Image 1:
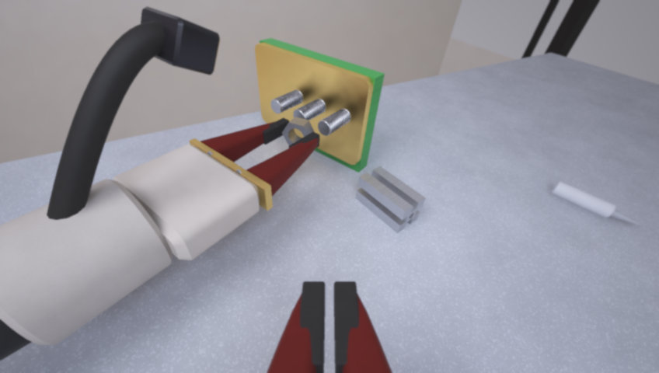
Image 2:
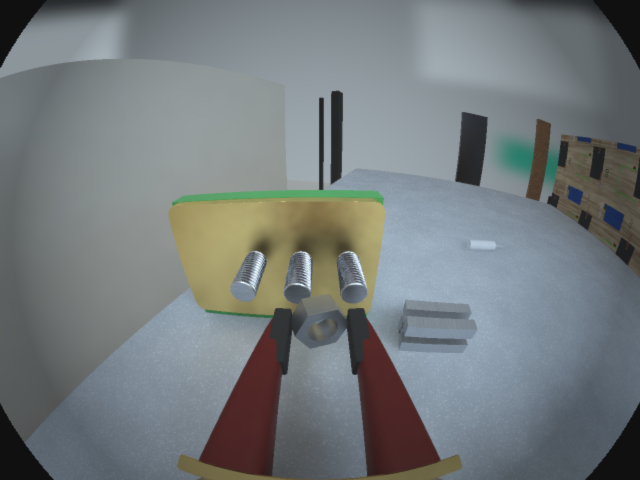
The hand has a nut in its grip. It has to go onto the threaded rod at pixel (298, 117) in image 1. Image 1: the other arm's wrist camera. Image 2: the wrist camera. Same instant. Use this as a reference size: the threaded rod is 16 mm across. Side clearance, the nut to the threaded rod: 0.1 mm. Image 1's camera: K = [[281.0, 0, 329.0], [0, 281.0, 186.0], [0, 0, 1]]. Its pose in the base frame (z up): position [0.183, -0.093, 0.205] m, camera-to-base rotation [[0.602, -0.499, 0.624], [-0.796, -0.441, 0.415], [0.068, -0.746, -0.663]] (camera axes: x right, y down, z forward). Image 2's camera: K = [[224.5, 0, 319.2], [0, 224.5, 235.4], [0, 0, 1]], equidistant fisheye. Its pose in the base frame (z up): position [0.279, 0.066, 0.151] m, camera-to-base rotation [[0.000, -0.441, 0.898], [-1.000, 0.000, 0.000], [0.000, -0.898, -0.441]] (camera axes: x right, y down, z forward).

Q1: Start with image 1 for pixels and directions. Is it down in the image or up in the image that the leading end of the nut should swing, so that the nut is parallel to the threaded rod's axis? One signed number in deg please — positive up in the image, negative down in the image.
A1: -9
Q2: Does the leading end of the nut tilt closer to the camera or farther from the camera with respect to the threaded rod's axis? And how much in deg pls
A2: Farther, 15°
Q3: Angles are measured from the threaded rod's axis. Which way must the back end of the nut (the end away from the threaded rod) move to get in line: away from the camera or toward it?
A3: Away from the camera
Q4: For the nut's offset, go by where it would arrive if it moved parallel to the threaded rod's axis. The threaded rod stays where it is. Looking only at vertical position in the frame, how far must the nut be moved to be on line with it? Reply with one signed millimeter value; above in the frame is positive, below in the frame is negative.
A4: +12.7 mm
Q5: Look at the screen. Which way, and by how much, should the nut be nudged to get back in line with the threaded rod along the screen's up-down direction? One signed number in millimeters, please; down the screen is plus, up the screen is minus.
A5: -12.7 mm
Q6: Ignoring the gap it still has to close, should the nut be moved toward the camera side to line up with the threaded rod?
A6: No
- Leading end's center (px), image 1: [301, 130]
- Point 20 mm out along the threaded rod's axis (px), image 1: [284, 124]
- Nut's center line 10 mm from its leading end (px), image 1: [297, 134]
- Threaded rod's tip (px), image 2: [297, 294]
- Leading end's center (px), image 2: [315, 313]
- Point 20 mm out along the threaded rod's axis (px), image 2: [293, 320]
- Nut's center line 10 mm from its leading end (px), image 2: [321, 325]
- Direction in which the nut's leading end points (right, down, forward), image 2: [-0.30, -0.38, 0.87]
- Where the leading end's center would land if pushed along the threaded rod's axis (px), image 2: [315, 305]
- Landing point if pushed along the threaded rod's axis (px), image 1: [306, 127]
